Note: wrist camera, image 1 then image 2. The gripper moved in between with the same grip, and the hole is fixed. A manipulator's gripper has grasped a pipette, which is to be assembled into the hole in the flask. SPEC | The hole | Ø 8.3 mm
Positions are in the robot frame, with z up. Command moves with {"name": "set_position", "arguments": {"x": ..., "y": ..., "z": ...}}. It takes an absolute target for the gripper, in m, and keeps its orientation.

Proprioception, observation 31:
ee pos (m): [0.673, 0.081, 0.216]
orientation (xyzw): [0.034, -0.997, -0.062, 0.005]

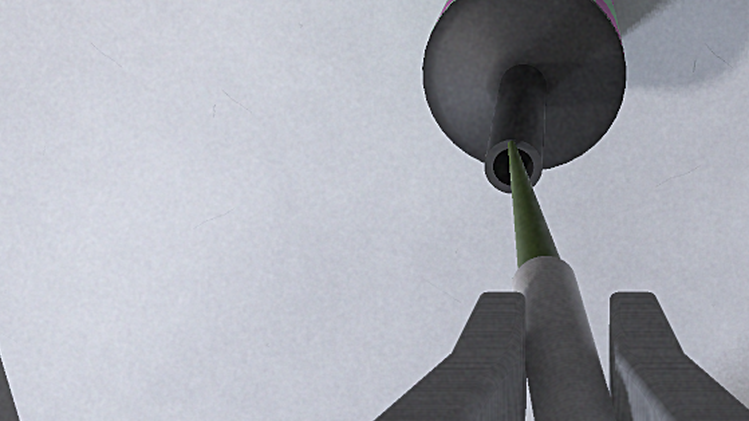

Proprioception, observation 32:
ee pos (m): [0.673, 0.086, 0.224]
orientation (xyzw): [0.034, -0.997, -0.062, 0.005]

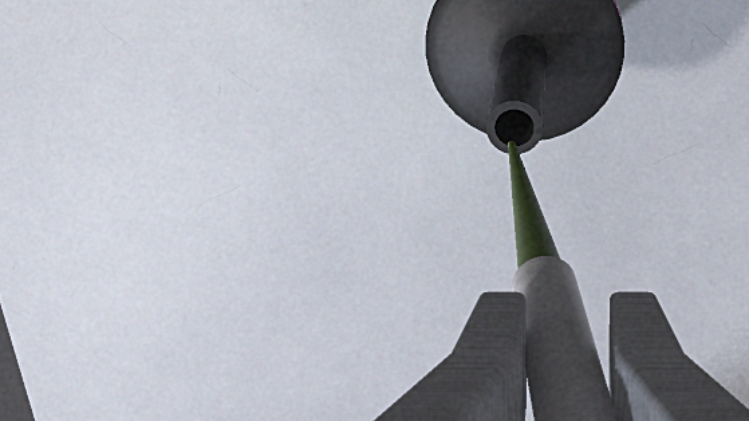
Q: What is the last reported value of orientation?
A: [0.034, -0.997, -0.062, 0.005]
